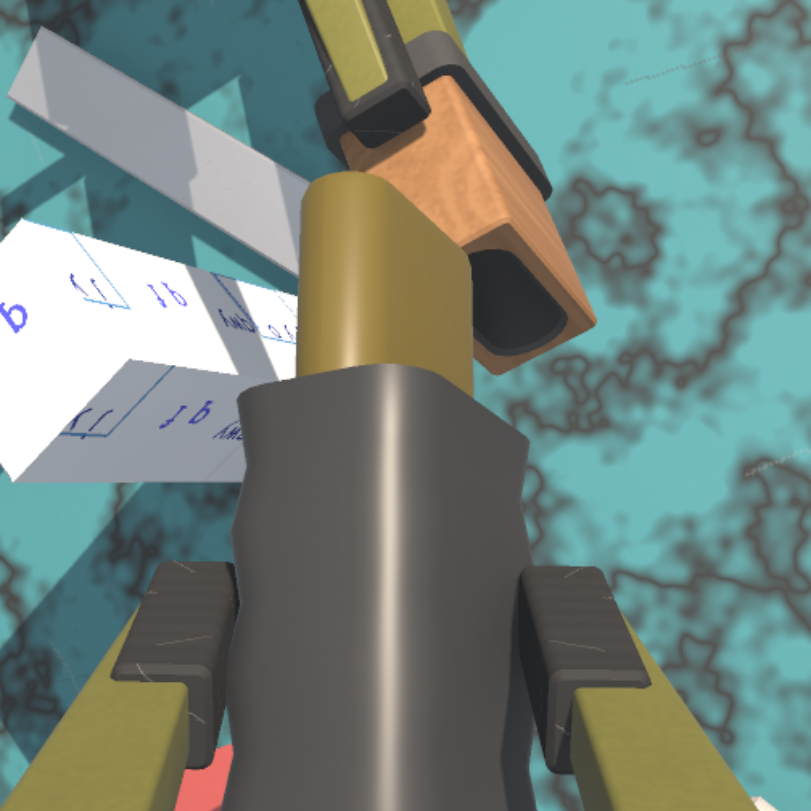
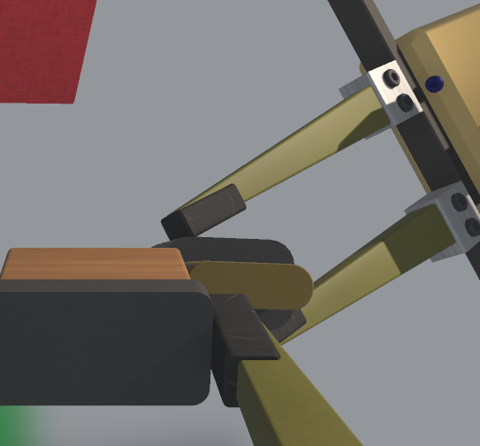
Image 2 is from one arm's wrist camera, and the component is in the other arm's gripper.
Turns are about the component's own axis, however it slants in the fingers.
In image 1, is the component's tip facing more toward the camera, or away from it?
Away
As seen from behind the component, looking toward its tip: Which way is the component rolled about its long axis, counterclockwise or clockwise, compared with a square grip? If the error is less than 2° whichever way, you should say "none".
Counterclockwise
